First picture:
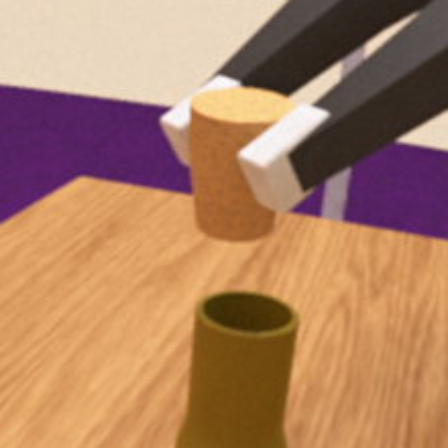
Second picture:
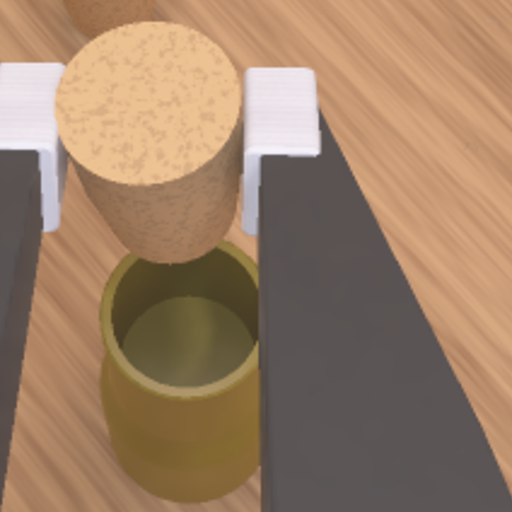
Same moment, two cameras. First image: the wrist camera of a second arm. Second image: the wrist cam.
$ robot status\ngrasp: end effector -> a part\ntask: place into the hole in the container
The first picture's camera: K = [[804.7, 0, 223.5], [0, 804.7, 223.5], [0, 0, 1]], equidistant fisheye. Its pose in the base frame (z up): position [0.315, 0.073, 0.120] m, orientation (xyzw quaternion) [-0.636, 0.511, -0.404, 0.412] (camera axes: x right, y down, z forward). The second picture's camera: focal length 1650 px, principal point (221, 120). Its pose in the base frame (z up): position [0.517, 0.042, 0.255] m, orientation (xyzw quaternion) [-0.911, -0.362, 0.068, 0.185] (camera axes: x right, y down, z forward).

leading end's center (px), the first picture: (234, 223)
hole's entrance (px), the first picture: (247, 311)
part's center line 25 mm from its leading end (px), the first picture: (242, 106)
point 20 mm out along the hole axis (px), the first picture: (257, 225)
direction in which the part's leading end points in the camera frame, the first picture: [-0.06, 0.89, 0.46]
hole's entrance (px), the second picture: (186, 313)
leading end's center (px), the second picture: (172, 204)
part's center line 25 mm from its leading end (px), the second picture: (147, 103)
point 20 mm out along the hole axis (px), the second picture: (185, 267)
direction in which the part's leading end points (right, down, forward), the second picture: [0.08, 0.48, 0.87]
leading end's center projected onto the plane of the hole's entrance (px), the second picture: (175, 260)
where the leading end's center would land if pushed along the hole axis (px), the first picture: (224, 320)
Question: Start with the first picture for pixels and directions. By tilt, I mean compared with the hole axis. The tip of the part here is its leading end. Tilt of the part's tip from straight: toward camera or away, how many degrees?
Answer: Away, 8°
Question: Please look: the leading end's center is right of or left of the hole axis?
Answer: left
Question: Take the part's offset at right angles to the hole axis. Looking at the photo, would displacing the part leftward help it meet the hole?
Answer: No
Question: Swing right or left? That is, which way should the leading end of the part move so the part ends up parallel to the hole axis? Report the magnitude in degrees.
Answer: left, 2 degrees
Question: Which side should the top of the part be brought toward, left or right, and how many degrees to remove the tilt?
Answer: Right, 2°
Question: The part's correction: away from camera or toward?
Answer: Away from the camera.
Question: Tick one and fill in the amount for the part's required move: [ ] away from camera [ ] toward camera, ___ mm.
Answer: Away from camera, 6 mm
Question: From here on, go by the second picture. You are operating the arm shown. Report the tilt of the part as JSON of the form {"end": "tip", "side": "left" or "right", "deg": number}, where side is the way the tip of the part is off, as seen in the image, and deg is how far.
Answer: {"end": "tip", "side": "right", "deg": 5}
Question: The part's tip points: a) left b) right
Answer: b
